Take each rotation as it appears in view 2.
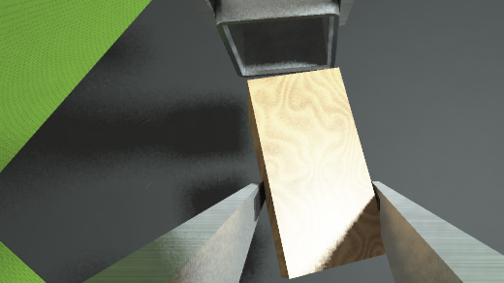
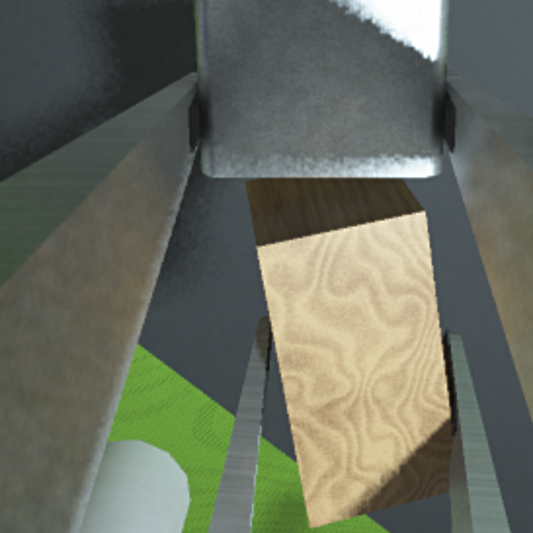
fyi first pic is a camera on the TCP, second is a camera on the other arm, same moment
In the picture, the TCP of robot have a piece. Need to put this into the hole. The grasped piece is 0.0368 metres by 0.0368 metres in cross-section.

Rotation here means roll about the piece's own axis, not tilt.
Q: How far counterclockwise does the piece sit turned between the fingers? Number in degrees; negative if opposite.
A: 9
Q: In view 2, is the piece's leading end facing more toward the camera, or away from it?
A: toward
